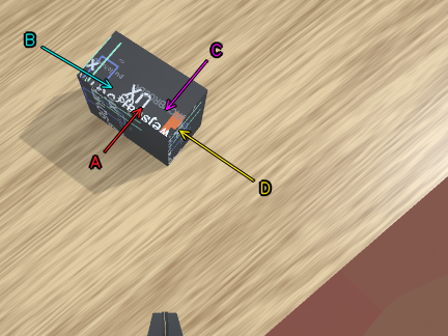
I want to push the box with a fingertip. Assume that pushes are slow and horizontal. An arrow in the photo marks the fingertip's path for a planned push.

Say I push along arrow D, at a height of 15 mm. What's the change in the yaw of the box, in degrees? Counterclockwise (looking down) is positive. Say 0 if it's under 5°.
0
